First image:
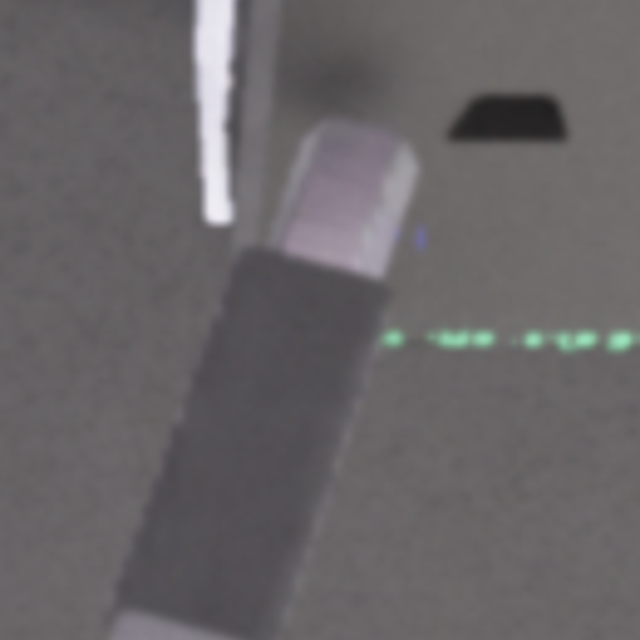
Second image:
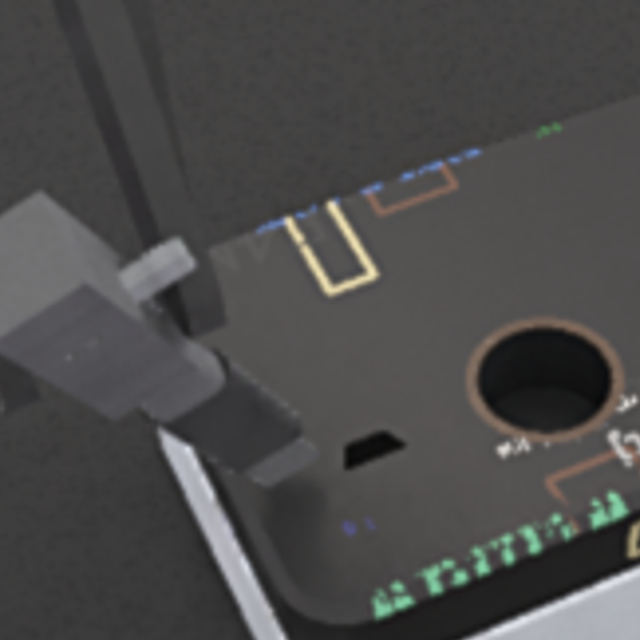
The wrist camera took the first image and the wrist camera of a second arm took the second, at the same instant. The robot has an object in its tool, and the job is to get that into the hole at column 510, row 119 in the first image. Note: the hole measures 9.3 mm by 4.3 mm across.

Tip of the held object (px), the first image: (363, 139)
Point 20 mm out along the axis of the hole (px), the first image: (549, 299)
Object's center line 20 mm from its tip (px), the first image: (283, 366)
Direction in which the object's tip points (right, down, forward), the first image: [0.32, -0.89, 0.33]
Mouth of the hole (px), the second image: (370, 448)
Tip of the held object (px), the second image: (289, 461)
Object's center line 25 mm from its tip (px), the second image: (230, 419)
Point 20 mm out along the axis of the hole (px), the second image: (359, 356)
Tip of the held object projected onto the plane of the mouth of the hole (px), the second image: (291, 475)
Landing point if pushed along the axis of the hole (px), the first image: (359, 110)
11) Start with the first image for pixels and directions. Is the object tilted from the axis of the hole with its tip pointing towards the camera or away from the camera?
Towards
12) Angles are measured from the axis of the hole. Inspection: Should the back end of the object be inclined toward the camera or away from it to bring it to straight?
The back end should be inclined 11° toward the camera.
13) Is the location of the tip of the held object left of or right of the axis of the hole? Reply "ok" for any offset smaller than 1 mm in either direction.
Left
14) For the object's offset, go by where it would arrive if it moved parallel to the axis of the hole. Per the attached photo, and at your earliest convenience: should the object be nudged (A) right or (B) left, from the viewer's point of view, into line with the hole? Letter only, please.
A
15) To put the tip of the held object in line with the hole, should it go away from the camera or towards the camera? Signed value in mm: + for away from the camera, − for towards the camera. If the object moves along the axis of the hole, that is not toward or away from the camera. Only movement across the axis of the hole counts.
+3.8
